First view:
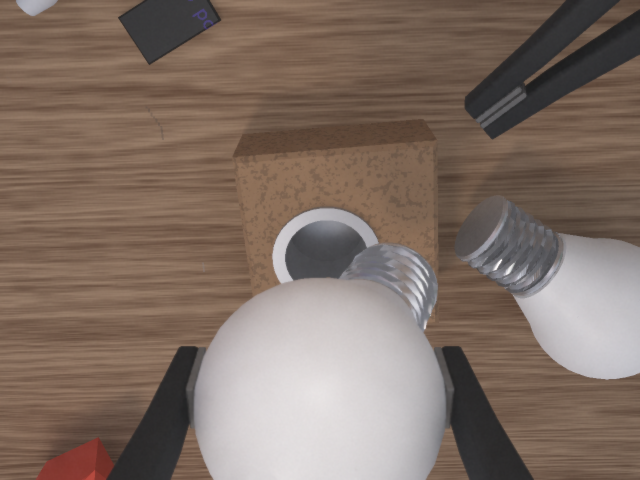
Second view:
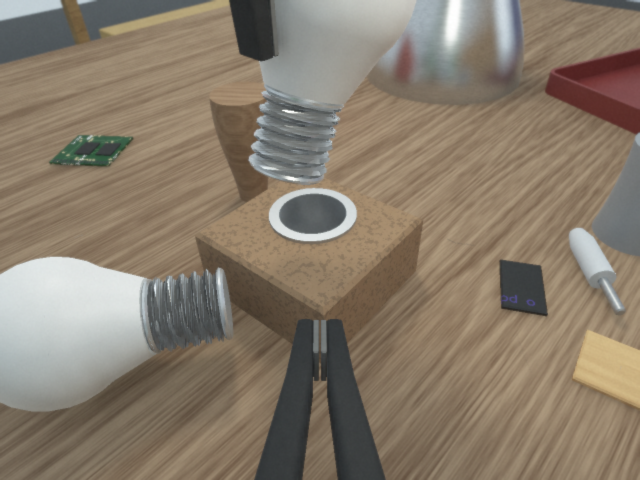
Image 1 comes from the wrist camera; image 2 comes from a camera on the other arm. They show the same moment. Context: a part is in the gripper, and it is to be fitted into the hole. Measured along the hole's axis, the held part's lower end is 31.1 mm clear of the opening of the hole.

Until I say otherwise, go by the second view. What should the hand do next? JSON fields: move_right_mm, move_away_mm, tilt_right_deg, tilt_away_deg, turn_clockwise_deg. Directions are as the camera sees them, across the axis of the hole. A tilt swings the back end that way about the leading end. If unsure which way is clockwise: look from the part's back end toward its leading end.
{"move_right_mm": 8.6, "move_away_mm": 17.7, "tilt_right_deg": -17, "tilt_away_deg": -13, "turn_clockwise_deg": 0}
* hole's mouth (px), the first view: (326, 258)
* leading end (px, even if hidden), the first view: (393, 283)
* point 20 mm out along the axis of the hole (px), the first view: (327, 288)
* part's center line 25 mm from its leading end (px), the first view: (366, 326)
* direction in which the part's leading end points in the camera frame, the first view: [0.36, -0.36, 0.86]
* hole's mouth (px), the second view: (312, 212)
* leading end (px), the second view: (286, 170)
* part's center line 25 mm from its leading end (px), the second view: (304, 94)
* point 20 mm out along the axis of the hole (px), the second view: (310, 170)
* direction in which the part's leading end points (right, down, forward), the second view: [-0.25, 0.87, 0.42]
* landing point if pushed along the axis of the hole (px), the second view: (292, 242)
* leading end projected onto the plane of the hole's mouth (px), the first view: (382, 237)
